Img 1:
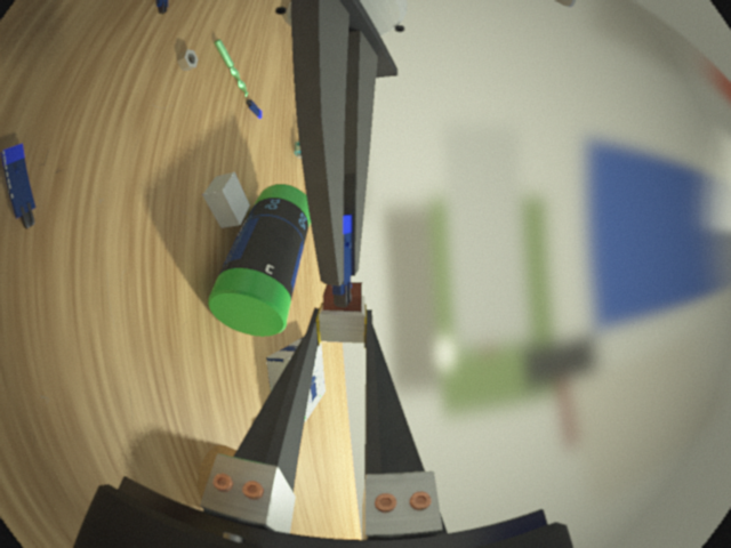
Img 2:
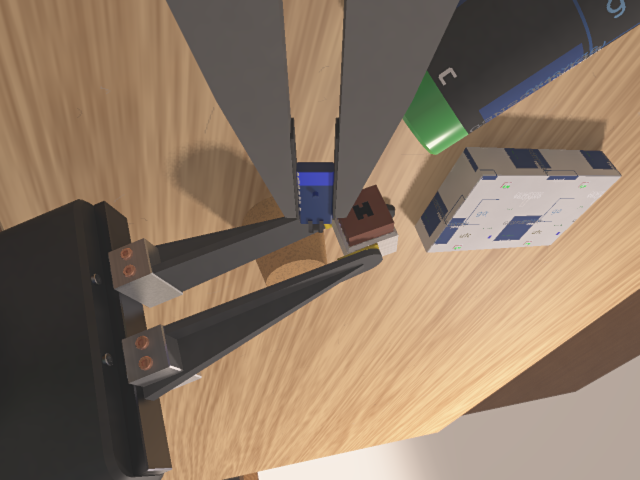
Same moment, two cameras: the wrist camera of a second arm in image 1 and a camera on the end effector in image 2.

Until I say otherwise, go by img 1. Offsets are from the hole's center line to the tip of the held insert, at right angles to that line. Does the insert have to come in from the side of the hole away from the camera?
No

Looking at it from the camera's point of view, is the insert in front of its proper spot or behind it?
front

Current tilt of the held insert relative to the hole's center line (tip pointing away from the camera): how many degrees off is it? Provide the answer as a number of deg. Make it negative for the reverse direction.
-6

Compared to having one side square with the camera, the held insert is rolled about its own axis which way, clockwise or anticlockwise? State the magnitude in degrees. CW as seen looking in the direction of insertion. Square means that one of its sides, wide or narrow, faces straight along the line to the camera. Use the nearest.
Can't tell exactly from this view: somewhere between 49° clockwise and 8° clockwise. I'd look again from closer, or from another side.

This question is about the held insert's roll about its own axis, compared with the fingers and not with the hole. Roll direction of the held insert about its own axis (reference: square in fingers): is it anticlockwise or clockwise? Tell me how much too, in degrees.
0°

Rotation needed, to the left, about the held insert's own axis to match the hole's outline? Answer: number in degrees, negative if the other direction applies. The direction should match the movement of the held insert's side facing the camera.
-19

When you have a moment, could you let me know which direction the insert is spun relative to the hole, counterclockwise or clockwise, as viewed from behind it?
Clockwise
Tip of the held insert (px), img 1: (342, 305)
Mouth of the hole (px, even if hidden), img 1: (343, 288)
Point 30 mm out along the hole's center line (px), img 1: (344, 226)
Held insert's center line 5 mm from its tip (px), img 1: (342, 294)
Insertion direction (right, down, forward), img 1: [-0.03, 0.94, 0.33]
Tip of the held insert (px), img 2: (316, 228)
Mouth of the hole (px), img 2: (363, 210)
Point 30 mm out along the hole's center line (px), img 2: (362, 164)
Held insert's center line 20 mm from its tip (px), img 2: (315, 197)
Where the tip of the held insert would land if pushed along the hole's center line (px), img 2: (316, 229)
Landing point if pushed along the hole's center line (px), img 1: (342, 306)

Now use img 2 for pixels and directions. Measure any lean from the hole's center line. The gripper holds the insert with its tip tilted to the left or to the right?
The tip is tilted to the left.
